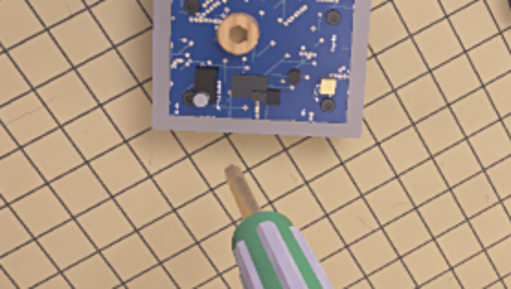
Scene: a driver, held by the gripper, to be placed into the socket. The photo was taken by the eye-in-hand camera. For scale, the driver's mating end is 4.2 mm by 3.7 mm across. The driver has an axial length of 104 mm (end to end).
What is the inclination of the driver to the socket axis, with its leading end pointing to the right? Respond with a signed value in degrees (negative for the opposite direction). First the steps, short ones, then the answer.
Leading end at (232, 171)
50 mm back along its center line: (270, 253)
If it were straight, that would be at (204, 255)
The difference has a component of 65.0 px to the right
At about 5.32 px/mm, that's 65.0 / 5.32 = 12.2 mm
Its rear end leans asin(12.2 / 50) = 14° that way, so its leading end points to the left
Final answer: -14
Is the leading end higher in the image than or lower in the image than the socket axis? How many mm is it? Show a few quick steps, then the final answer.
Leading end at (232, 171), socket at (237, 35)
Gap along the axis ≈ 18.2 mm
Pushed straight in, it lands at (239, 149)
Its miss has a component of 114.8 px toward the bottom of the picture
Scale that way ≈ 3.6 px/mm
Offset = 114.8 / 3.6 = 31.9 mm
Final answer: 31.9 mm lower
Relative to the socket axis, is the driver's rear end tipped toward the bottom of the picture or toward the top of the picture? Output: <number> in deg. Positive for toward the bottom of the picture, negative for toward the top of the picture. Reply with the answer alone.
+2
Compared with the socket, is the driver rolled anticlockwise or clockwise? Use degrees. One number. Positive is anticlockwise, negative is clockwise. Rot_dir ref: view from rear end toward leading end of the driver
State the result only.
+5
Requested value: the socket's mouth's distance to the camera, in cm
22.4 cm
